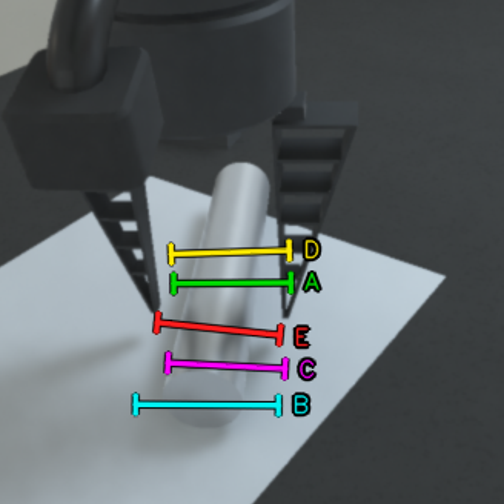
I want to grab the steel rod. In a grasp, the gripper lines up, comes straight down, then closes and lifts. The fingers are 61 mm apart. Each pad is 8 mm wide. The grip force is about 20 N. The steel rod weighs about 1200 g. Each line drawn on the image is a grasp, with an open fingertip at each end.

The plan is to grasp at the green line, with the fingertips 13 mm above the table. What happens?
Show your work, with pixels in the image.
Open fingertips: (173, 283) and (290, 282)
Way in: clear.
The fingers overlap it by 21 mm from their tips.
Width at the pads: 33 mm
Once gripped, the pads press on it head-on.
Weight: about 1200 g
Center of mass: (226, 272), 3 mm horizontally from the middle of where it's gripped
The pads can hold that.
Answer: It's held firmly, and lifts cleanly.
